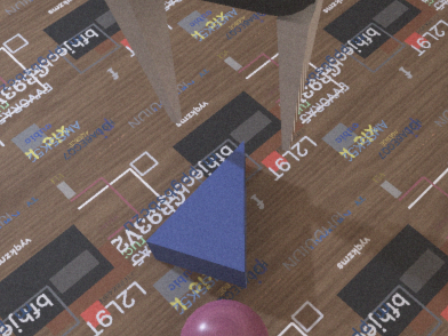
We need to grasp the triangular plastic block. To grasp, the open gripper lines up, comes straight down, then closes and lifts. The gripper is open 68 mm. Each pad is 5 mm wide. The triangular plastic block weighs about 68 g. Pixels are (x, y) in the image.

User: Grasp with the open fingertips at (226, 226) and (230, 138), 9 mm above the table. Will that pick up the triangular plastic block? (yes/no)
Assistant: no
